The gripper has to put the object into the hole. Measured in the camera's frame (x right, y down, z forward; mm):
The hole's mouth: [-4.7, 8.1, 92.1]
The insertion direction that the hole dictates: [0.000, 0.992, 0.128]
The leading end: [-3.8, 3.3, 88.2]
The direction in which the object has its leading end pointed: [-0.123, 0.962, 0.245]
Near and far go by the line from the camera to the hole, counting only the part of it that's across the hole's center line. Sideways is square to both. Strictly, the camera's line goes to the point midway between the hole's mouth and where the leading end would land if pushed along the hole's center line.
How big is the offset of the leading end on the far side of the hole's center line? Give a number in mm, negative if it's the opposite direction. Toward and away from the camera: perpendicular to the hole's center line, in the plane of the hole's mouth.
-3

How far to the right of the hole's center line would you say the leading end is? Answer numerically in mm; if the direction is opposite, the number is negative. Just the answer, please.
1

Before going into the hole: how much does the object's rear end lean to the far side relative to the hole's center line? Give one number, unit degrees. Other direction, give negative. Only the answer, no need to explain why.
-7

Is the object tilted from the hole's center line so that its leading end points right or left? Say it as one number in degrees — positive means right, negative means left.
-7
